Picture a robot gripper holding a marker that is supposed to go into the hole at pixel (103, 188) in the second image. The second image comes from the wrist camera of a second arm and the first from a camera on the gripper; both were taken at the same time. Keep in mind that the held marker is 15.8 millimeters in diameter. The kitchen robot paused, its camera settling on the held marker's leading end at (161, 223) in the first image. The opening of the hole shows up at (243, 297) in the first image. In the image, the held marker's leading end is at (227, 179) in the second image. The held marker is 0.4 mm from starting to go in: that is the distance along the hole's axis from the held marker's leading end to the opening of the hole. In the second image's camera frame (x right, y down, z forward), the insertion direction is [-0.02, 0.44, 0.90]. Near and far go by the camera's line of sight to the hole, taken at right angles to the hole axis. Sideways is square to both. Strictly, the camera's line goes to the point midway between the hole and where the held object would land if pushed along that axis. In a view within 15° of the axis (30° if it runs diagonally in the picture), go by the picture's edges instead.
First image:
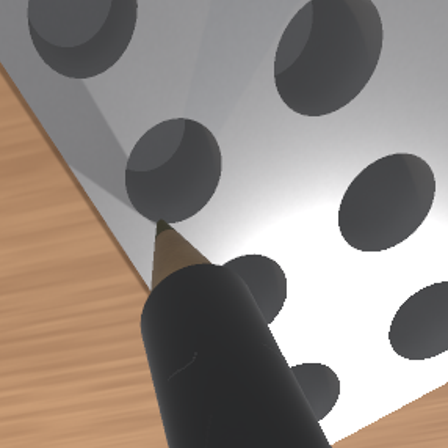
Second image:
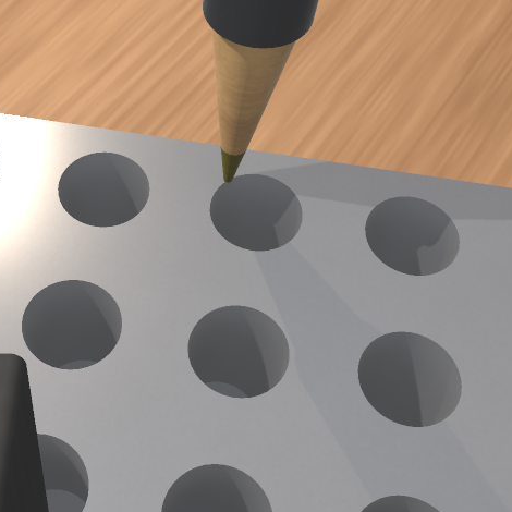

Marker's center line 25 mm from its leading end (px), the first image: (182, 282)
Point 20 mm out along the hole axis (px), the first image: (272, 345)
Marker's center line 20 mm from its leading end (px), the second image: (242, 99)
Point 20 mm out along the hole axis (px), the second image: (100, 112)
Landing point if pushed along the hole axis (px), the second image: (227, 180)
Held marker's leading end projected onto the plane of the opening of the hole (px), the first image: (160, 223)

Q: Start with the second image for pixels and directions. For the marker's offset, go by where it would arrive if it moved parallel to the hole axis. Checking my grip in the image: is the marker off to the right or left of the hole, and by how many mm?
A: Right, 22.5 mm

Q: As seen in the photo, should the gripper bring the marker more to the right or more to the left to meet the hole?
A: It should bring it more to the left.

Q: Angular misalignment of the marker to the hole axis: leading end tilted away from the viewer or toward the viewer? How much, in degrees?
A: 2.0° toward

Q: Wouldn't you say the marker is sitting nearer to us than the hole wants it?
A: No

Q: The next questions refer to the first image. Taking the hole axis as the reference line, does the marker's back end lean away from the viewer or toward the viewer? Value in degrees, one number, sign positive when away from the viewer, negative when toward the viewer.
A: +0.4

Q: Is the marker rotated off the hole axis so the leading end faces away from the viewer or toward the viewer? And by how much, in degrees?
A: 0.4° toward

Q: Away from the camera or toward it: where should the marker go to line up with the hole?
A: Away from it
